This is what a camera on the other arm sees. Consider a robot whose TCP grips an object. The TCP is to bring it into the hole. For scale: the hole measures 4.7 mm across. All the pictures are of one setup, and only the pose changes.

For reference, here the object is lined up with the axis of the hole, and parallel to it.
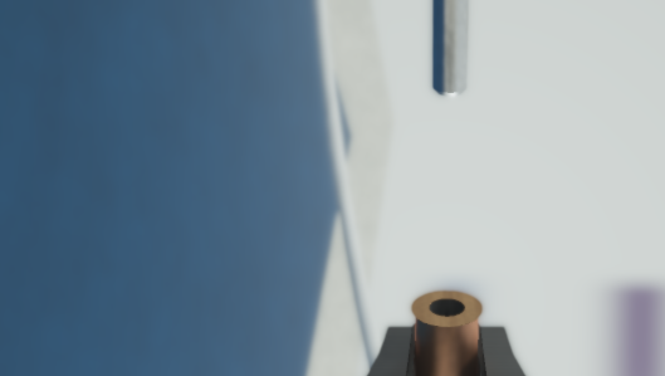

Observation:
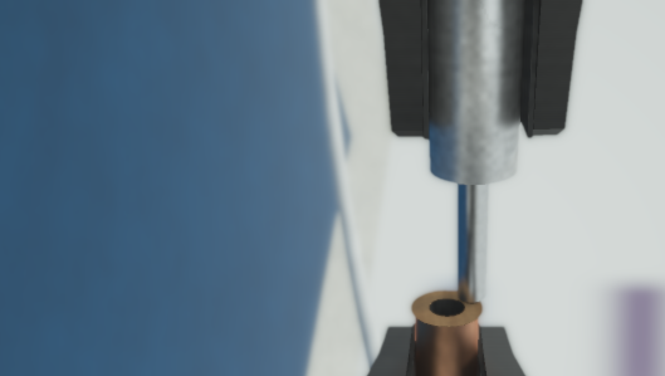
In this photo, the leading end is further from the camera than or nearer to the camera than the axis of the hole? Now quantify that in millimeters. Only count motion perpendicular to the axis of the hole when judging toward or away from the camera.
Further, 2.1 mm
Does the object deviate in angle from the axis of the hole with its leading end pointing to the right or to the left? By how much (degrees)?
Right, 1°
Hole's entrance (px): (446, 307)
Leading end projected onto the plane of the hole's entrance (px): (471, 300)
